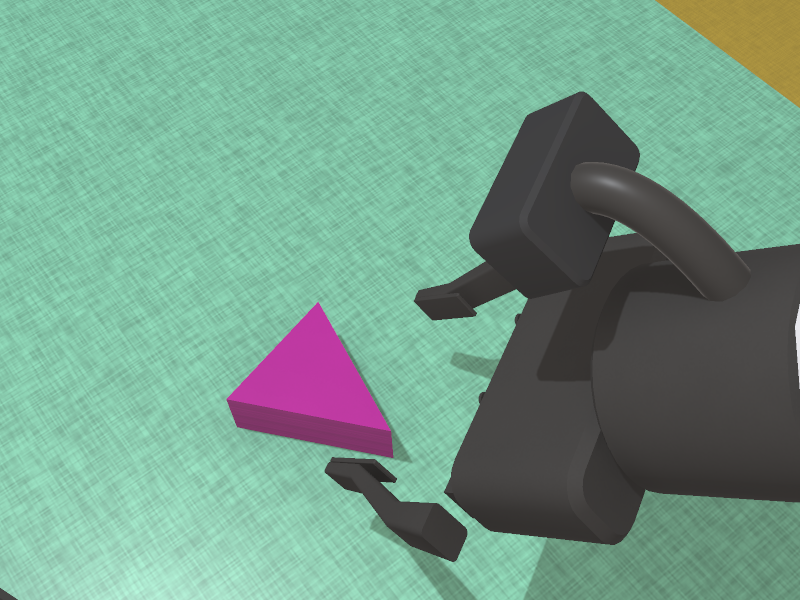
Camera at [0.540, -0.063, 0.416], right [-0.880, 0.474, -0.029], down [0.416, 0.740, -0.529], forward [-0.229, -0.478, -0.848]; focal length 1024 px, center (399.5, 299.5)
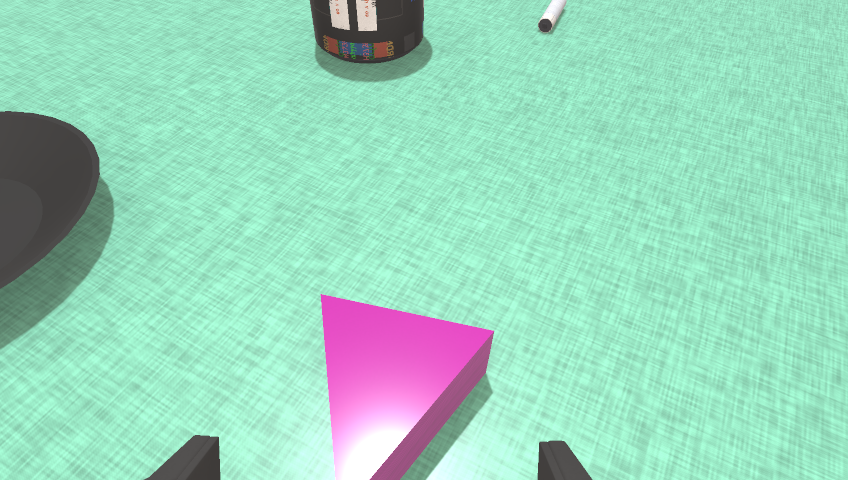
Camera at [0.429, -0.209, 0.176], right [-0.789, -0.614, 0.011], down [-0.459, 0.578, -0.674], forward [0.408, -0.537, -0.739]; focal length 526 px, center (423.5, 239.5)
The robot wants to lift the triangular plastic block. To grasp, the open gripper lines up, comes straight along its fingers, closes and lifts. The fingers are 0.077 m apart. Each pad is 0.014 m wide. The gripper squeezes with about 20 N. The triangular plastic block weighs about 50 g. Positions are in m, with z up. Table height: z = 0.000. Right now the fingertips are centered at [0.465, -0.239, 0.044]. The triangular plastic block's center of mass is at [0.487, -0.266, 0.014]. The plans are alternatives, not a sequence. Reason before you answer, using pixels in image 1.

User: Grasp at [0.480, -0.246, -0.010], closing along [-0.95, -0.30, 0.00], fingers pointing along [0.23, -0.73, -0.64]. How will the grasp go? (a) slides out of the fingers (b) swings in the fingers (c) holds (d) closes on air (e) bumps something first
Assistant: Open fingertips: [290, 501] and [411, 387]
Their height above the table: -0.010 m
Way in: a finger hits the table at [311, 536].
Answer: e

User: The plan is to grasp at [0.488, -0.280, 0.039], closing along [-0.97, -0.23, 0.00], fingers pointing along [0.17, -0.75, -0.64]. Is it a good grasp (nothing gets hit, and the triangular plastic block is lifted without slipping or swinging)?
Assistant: Open fingertips: [218, 394] and [360, 288]
Their height above the table: 0.039 m
Way in: clear.
Between the pads: nothing. They close 0.007 m to the side of it.
Answer: No.

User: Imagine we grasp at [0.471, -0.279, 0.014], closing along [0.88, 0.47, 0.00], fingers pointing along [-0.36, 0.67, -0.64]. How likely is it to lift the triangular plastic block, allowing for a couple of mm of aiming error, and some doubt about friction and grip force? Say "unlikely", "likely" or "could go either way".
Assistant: Open fingertips: [281, 418] and [381, 292]
Their height above the table: 0.014 m
Way in: a finger hits the triangular plastic block at [231, 394].
Answer: unlikely
